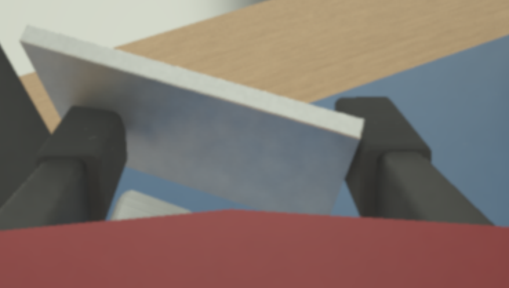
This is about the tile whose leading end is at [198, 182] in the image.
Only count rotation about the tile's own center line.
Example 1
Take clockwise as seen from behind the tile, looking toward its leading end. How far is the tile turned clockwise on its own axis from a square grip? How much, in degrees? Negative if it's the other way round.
19.5
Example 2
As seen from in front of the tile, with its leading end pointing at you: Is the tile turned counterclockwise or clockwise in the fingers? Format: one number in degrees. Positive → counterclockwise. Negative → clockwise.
19.5
